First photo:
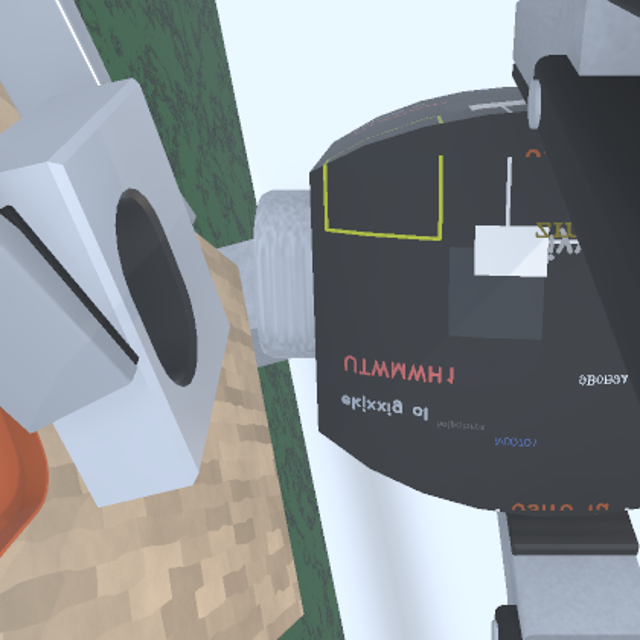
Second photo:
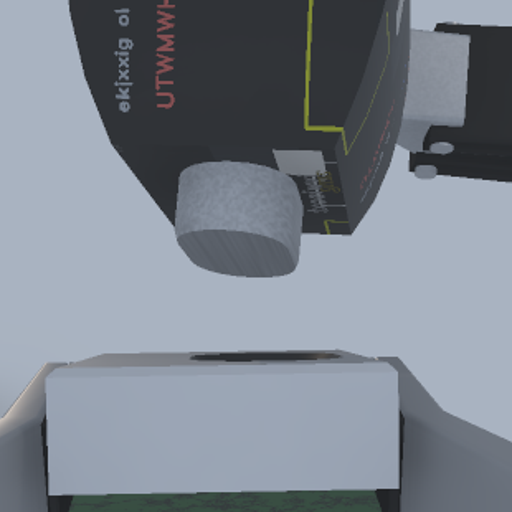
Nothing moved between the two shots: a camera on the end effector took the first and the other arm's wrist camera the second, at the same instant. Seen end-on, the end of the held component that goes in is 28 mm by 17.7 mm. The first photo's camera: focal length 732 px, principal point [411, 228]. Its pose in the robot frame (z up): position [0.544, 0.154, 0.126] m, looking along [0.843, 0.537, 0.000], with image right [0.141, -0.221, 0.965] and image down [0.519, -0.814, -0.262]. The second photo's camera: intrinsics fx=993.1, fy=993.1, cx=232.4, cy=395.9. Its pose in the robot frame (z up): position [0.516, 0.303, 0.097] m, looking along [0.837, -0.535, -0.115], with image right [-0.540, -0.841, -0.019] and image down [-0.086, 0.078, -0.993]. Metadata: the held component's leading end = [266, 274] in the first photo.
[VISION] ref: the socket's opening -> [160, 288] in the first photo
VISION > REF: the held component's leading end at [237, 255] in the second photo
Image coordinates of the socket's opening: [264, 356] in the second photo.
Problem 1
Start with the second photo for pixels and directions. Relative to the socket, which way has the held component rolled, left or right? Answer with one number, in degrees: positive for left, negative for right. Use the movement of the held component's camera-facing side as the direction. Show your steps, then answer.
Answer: Across its tip, its midline runs from [185, 253] to [291, 257]
Matched to the socket, that would run from [183, 250] to [291, 260]
So it's rolled about 11° left
Answer: 11
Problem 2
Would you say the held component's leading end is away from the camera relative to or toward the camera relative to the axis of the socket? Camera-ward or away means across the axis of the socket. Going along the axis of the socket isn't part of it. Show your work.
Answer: The second photo: tip at [237, 255], socket at [264, 356]
The first photo: tip at [266, 274], socket at [160, 288]
Let g be the gap along the axis, d the offset away from the second photo's camera, and s the offset to the right in the second photo
s ≈ -3.9 mm
In the second photo it looks 15.7 mm out along the axis: 1.0 g + 0.04 d = 15.7
In the first photo it looks 1.6 mm across the axis (down is positive): 0.91 d + 0.4 s = 1.6
Solving: g = 15.6 mm, d = 3.5 mm
Answer: Away
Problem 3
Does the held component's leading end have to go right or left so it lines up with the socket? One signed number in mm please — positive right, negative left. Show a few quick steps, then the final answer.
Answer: Tip at [237, 255], socket at [264, 356]
Gap along the axis ≈ 15.6 mm
Pushed straight in, it lands at [239, 355]
Its miss has a component of 25.1 px left
Scale that way ≈ 6.46 px/mm
Offset = 25.1 / 6.46 = 3.9 mm
Answer: 3.9
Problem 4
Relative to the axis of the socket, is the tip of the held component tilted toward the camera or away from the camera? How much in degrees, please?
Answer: 12 deg toward
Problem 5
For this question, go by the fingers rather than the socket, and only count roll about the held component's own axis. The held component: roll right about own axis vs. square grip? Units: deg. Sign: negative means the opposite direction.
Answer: -11
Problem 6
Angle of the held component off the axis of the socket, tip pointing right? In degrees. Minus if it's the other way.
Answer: -6
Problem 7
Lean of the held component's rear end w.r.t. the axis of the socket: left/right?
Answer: Right
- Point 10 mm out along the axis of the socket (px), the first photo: [222, 274]
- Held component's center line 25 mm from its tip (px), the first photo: [418, 274]
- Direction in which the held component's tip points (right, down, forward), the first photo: [-1.00, 0.00, 0.00]
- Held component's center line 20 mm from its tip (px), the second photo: [249, 132]
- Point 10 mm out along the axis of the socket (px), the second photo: [263, 290]
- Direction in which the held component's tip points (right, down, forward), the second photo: [-0.09, 0.99, -0.12]
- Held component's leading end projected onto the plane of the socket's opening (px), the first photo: [173, 296]
